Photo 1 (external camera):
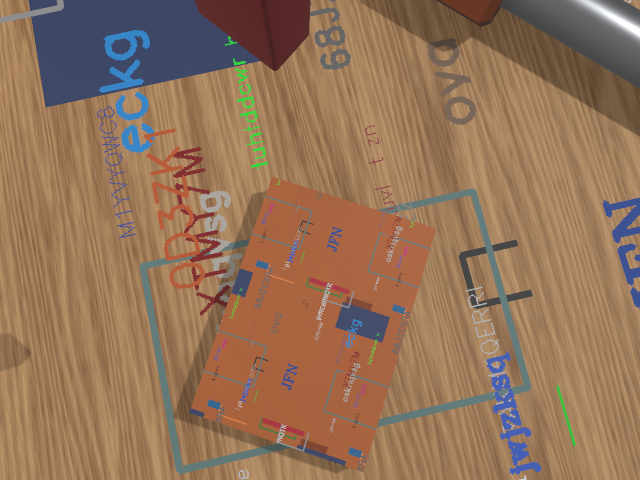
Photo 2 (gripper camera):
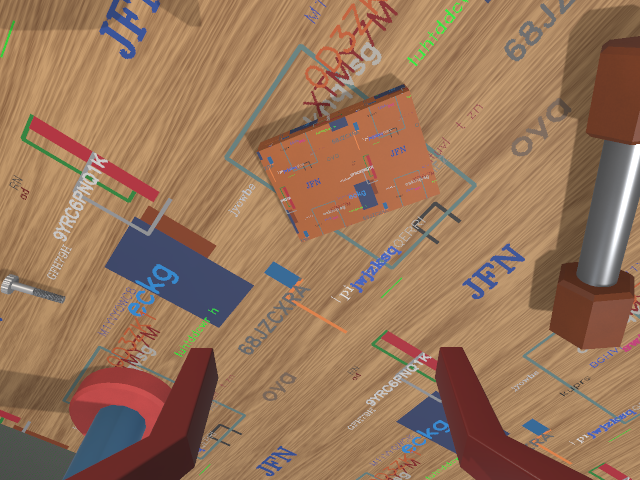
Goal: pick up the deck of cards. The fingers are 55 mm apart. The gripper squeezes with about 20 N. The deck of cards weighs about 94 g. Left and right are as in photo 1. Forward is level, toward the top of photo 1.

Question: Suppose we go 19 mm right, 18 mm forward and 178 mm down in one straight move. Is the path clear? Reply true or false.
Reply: false
